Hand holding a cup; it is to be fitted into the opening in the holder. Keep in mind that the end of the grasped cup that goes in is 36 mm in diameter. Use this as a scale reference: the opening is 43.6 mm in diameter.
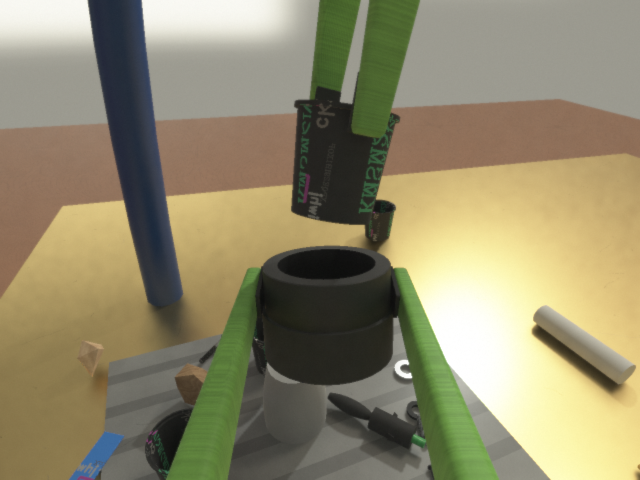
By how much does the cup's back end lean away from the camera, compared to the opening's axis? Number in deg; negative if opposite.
3.0
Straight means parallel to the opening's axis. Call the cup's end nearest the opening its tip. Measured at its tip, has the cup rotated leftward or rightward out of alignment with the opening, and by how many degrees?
Leftward, 10.4°
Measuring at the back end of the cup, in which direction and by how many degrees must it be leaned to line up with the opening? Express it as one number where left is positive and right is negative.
+10.4°
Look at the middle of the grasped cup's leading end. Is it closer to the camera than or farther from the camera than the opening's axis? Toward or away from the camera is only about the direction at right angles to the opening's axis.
farther
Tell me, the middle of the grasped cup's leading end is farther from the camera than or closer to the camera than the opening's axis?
farther
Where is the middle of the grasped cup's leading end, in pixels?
(330,216)
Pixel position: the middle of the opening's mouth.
(326,262)
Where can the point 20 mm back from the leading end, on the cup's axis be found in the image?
(337,171)
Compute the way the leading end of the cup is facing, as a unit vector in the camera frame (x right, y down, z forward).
[-0.15, 0.97, 0.21]
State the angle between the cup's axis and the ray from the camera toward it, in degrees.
81.7
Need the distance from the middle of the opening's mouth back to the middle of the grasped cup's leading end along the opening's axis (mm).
19.3
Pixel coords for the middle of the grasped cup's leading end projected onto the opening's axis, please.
(325,219)
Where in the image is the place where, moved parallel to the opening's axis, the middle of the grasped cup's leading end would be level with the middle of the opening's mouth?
(331,257)
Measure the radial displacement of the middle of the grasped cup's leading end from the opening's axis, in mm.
8.4
